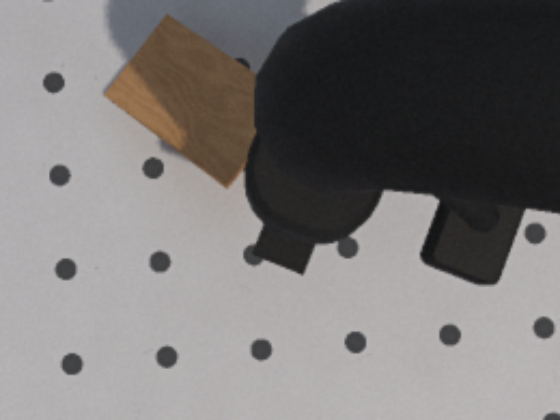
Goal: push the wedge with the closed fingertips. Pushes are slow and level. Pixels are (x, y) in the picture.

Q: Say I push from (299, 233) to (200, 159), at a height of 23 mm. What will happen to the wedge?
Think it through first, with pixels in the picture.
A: In the picture, it goes mostly left.
The center of mass is at (214, 111).
The push's line passes below the center of mass.
Pushing left, below the center of mass, turns it clockwise.
Answer: It slides, and turns clockwise by about 25° (seen from above).
